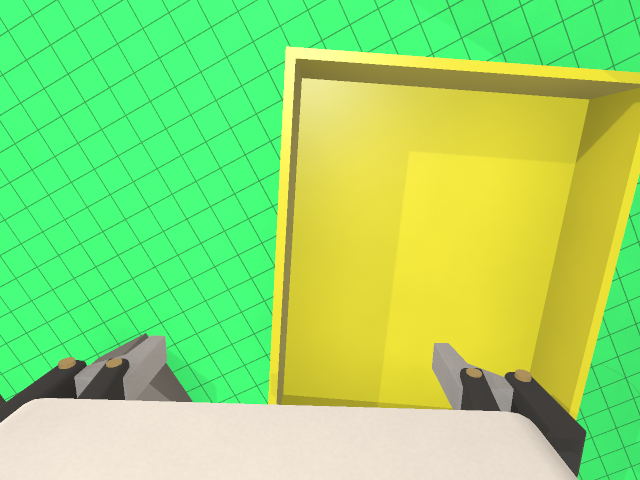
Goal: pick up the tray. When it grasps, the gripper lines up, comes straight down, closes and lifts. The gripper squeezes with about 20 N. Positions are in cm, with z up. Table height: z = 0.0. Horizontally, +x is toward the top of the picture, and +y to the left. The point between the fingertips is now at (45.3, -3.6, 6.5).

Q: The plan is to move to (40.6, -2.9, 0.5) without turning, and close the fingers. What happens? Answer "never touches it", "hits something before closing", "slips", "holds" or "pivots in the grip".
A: holds

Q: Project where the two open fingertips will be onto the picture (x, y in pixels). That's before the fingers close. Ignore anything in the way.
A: (206, 372) and (385, 377)

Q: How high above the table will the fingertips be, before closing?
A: 0.5 cm
